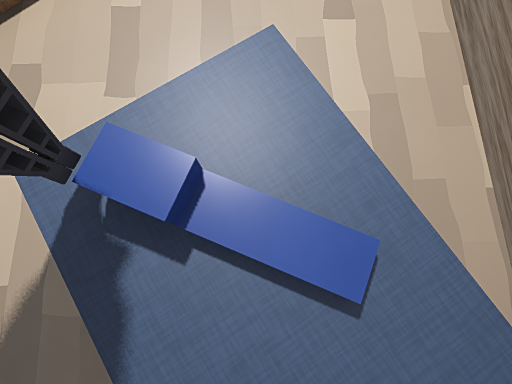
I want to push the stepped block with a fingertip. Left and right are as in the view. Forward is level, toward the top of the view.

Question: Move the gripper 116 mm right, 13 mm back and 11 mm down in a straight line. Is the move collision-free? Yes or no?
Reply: No
